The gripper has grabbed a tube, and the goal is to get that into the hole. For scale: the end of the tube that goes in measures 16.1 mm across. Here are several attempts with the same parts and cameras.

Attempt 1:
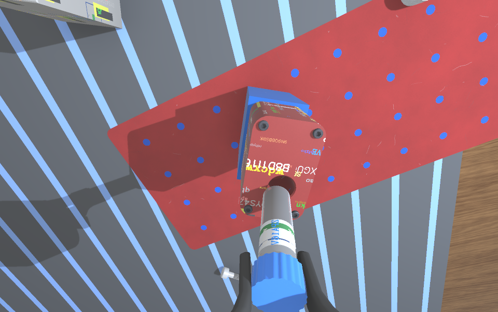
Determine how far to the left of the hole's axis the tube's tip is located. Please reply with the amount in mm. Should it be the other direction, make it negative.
+4.0
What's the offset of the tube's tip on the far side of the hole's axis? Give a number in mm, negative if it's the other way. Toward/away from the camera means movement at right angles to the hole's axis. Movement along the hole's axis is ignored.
+3.0
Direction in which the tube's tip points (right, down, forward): [0.10, -0.40, 0.91]

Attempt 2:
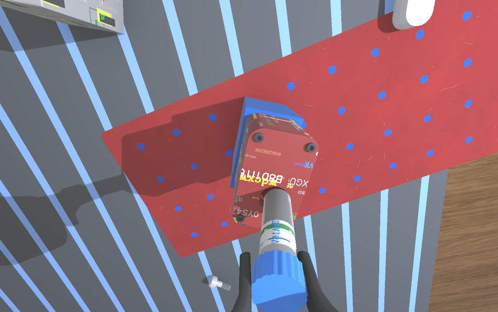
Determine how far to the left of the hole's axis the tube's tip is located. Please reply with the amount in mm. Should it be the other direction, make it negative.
-2.2
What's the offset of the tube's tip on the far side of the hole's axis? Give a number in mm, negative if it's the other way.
-0.5
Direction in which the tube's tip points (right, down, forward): [0.12, -0.35, 0.93]

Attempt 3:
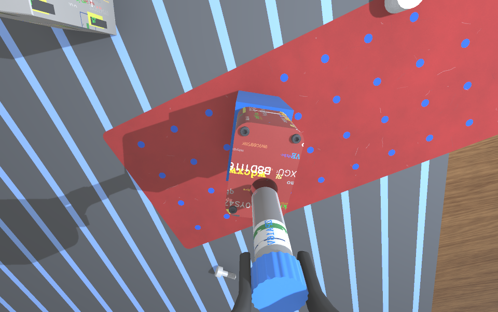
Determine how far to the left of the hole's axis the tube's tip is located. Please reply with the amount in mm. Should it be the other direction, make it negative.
0.0
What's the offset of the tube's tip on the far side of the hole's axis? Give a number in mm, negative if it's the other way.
0.0
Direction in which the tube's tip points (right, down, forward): [-0.02, -0.38, 0.92]

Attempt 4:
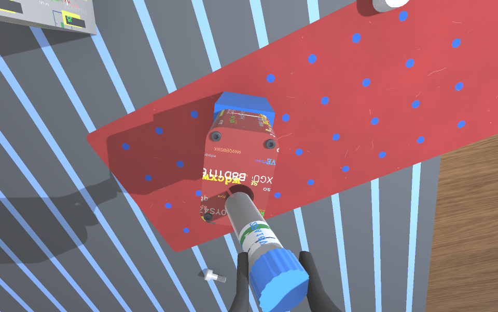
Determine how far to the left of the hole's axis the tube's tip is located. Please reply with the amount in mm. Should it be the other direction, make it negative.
+0.8
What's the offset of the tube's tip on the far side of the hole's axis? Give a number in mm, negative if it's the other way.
+1.6
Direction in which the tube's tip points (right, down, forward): [-0.32, -0.31, 0.89]

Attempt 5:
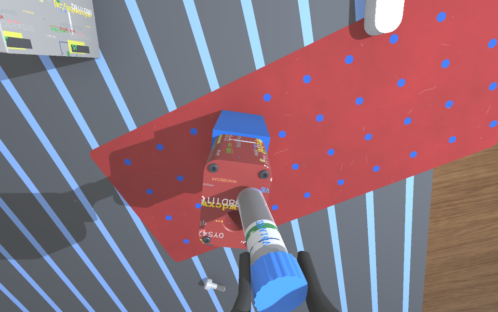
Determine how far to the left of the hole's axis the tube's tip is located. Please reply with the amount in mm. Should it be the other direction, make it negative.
-8.7
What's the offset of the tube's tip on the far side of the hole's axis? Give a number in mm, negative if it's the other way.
-20.9
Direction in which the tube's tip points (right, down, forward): [-0.18, -0.38, 0.91]

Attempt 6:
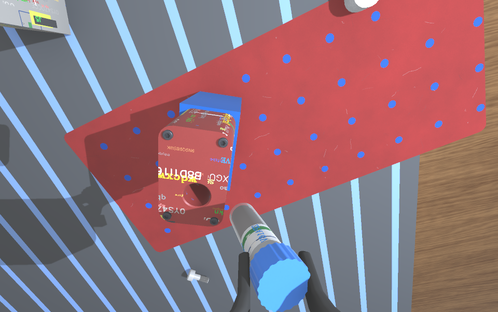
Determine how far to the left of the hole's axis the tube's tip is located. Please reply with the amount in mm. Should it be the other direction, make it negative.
-29.7
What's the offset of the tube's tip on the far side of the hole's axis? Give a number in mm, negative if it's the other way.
+4.4
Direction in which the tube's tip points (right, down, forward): [-0.27, -0.14, 0.95]
